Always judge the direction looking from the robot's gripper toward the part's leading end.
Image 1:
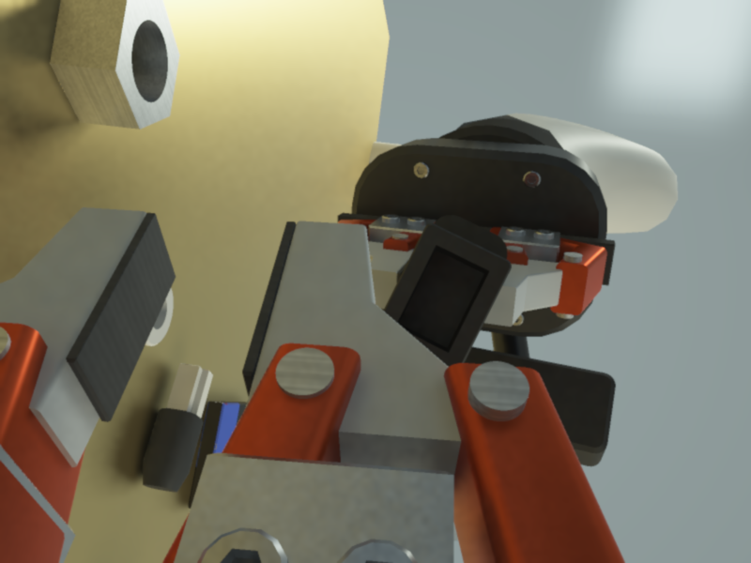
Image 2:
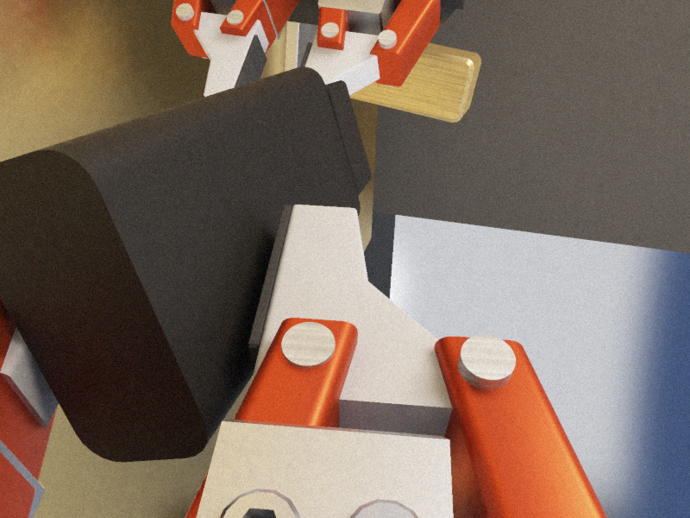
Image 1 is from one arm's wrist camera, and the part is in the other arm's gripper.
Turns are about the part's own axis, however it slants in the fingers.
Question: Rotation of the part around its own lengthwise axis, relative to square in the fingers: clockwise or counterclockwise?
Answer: Counterclockwise
